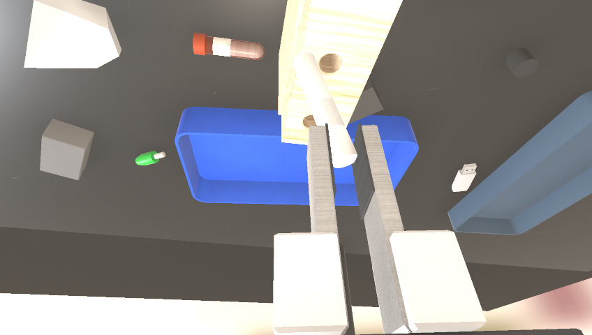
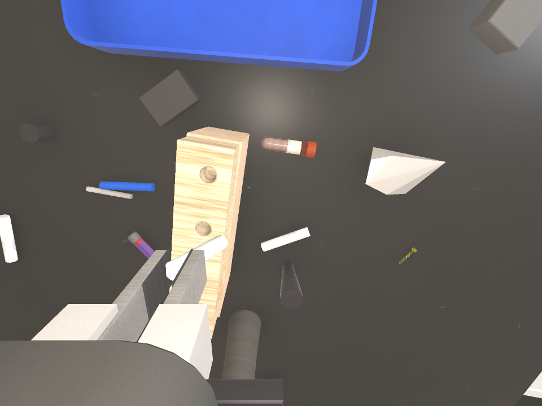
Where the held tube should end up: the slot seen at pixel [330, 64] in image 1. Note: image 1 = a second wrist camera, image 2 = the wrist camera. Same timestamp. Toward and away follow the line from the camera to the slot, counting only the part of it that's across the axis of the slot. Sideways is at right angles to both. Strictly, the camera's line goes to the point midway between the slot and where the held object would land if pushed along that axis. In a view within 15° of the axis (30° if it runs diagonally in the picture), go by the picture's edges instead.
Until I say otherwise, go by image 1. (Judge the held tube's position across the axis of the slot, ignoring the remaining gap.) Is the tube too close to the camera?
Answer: Yes.
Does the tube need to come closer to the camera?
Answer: No.
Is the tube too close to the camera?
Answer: Yes.
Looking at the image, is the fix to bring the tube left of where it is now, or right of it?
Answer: The fix is to bring it right.
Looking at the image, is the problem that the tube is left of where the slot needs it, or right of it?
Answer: It's left of it.
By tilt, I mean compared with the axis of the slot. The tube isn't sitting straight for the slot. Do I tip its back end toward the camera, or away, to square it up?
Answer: Toward
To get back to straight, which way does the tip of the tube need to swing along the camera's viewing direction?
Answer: Away from the camera
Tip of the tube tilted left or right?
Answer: Left
